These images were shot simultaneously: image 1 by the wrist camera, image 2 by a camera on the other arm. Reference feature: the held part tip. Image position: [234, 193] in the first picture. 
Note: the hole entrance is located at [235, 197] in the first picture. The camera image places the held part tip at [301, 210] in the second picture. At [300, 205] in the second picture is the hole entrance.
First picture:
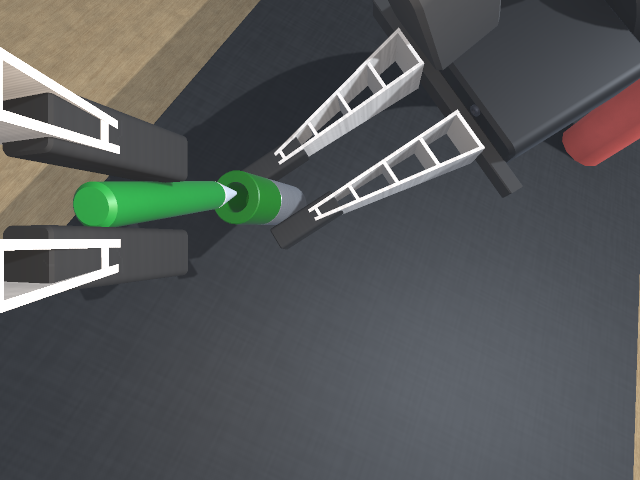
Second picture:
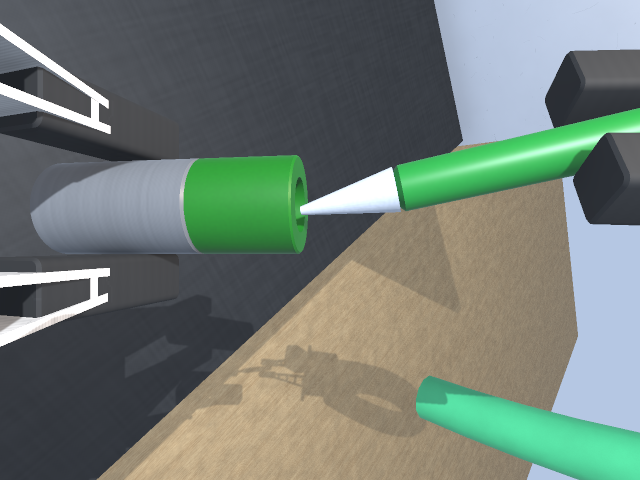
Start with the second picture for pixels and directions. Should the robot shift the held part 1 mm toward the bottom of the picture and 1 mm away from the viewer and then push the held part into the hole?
Not yet. That move goes the wrong way. Tilt the held part's tail end 11° toward the bottom of the picture and 3° away from the viewer, pivoting on its tip. Shift the held part 1 mm toward the top of the picture and 1 mm away from the viewer. Then push it straight in.
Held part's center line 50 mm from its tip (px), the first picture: [163, 199]
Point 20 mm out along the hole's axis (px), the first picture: [204, 192]
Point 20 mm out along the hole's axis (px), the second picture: [397, 203]
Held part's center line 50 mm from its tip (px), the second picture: [562, 152]
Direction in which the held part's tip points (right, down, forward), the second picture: [-0.96, 0.20, 0.19]
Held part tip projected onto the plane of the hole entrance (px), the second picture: [299, 210]
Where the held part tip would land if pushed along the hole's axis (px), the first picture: [234, 193]
